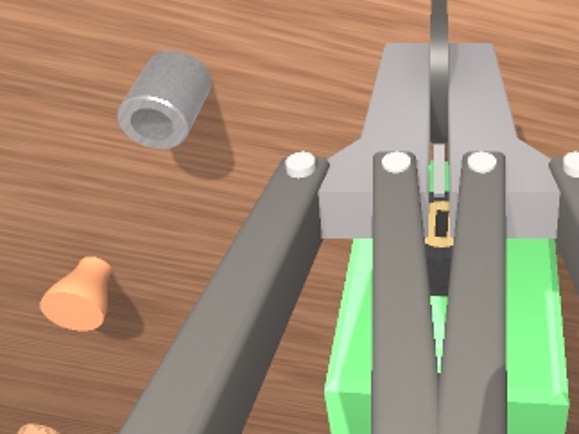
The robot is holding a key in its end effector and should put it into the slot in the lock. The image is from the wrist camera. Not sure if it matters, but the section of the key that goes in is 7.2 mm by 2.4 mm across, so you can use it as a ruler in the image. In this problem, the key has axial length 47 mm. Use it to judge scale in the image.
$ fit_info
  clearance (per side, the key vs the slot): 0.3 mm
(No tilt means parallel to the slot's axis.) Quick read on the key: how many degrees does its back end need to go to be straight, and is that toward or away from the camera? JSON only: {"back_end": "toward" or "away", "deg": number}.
{"back_end": "toward", "deg": 8}
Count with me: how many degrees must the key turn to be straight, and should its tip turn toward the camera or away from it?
8 degrees, away from the camera.
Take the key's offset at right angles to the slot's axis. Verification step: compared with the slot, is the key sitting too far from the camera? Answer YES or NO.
YES
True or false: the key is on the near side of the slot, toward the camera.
False
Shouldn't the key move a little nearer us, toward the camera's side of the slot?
Yes
